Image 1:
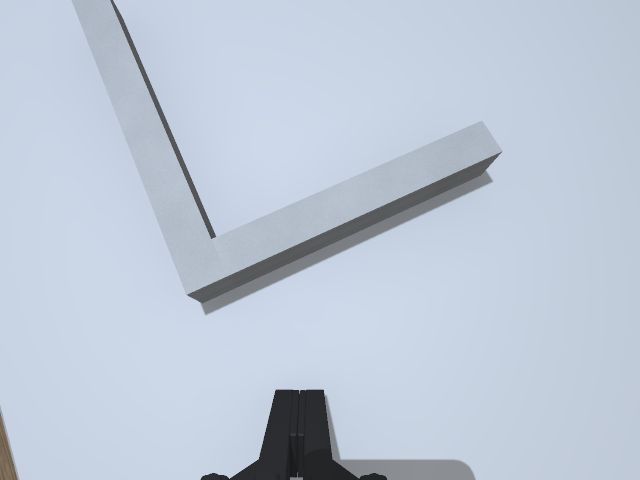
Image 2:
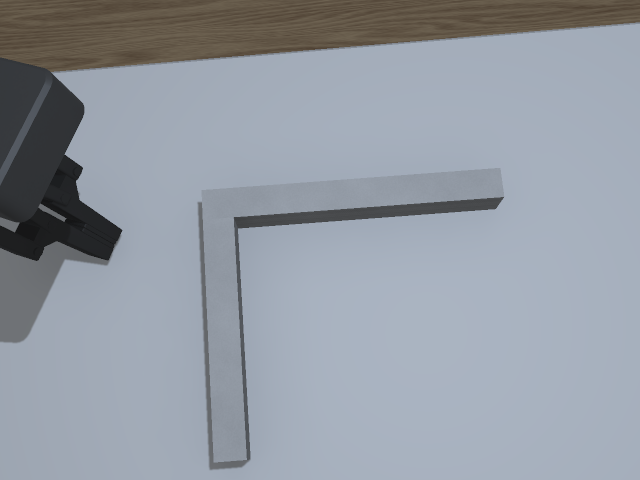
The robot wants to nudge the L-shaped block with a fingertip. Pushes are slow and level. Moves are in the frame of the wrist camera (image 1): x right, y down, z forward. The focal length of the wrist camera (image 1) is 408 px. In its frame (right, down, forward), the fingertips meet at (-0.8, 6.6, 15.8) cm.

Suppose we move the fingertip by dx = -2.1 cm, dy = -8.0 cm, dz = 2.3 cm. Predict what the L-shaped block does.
It slides along with almost no turn.
